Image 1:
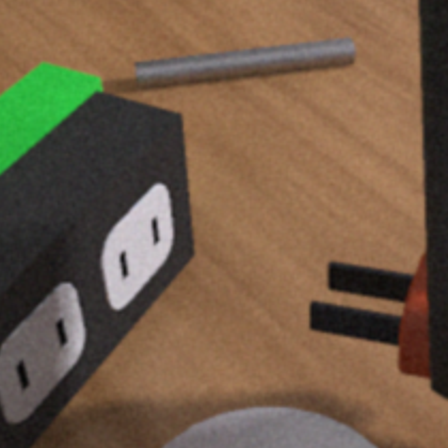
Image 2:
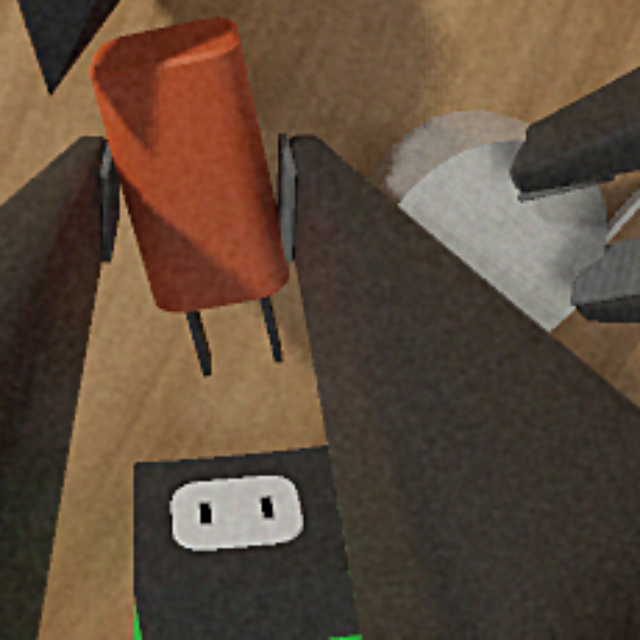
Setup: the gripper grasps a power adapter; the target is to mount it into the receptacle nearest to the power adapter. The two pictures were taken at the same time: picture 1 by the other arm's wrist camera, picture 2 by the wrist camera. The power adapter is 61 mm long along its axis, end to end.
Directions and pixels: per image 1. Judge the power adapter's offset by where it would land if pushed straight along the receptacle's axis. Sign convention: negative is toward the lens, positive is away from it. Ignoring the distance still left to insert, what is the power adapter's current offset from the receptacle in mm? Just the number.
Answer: -6

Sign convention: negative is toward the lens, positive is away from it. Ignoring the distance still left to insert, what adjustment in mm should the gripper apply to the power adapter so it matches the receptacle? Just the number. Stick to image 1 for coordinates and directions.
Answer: 6

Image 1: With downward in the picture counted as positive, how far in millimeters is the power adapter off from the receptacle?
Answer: -2 mm

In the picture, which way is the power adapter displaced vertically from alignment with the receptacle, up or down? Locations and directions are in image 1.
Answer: Up

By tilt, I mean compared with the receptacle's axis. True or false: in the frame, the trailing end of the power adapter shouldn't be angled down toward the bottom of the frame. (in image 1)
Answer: False

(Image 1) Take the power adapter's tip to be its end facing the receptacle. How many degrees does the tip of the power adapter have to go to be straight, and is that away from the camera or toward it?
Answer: 4°, away from the camera

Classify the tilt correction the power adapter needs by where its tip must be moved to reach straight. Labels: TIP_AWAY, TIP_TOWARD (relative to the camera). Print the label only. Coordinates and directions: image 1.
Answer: TIP_AWAY
